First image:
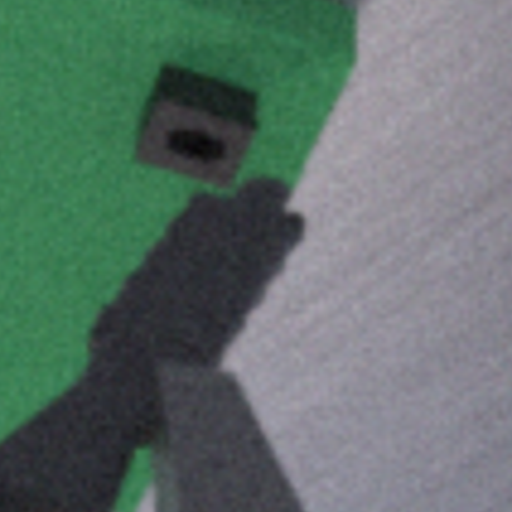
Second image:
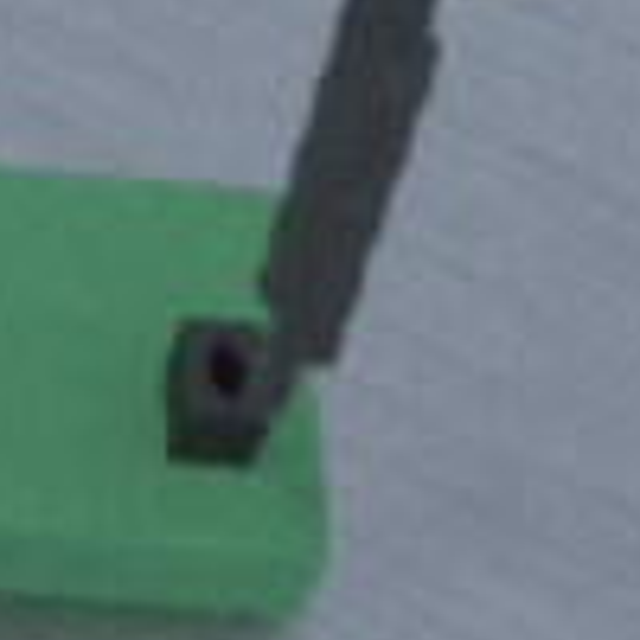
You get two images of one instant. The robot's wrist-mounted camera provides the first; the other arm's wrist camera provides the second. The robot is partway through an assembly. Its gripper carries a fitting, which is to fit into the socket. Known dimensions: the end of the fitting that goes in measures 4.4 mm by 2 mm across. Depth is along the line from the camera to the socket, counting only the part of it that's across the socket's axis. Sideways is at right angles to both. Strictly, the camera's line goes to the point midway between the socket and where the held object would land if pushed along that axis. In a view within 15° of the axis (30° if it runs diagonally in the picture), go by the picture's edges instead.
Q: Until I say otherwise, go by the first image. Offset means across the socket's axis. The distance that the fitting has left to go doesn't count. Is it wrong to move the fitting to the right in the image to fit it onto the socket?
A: Yes

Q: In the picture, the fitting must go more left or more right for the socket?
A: More left

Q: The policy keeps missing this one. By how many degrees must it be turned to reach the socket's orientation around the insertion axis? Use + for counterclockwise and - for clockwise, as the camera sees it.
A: -14°

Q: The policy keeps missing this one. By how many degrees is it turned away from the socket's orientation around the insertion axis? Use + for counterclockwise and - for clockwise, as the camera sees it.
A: 14°

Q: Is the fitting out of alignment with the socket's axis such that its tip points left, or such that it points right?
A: right

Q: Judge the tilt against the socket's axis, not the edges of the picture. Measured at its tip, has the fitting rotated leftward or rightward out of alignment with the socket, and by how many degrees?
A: Rightward, 14°

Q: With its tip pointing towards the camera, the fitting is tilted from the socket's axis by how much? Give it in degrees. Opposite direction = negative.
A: -7

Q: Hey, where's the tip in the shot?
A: (268, 187)

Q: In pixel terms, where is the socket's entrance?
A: (194, 145)

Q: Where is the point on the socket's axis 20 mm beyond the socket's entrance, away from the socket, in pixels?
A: (184, 270)

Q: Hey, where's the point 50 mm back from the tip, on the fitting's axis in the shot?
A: (65, 468)

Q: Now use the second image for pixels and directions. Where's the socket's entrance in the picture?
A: (227, 367)

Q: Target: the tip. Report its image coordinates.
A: (270, 395)

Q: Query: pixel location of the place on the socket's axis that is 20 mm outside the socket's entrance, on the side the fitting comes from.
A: (294, 205)

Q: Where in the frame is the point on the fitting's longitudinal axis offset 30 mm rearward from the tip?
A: (386, 45)

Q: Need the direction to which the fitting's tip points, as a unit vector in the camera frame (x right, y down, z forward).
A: [-0.10, 0.77, 0.63]

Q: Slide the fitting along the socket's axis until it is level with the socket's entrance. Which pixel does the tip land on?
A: (251, 438)

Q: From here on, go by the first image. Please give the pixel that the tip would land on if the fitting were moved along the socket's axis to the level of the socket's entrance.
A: (269, 153)
